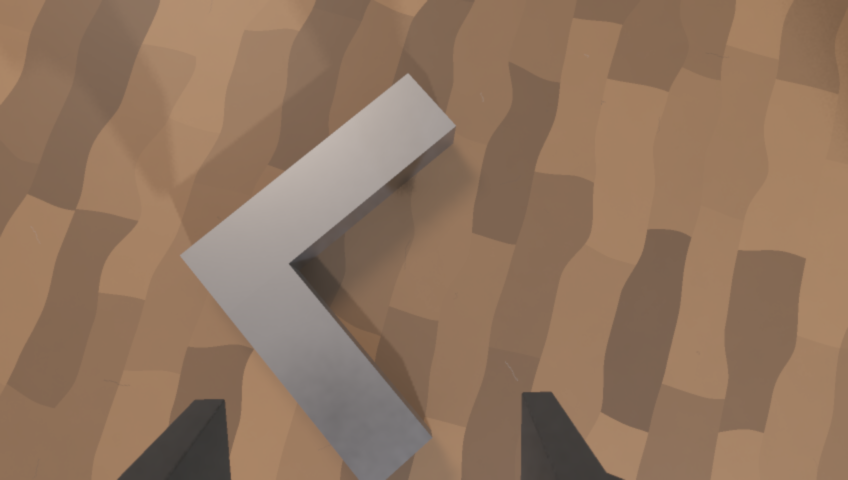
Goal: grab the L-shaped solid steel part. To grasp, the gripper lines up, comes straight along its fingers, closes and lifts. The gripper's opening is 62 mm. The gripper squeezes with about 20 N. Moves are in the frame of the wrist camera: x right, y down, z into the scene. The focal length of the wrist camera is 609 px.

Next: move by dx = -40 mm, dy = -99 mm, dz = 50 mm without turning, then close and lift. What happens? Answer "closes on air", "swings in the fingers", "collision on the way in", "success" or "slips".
closes on air

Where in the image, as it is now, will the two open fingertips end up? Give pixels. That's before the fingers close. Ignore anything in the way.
(146, 51) and (357, 47)
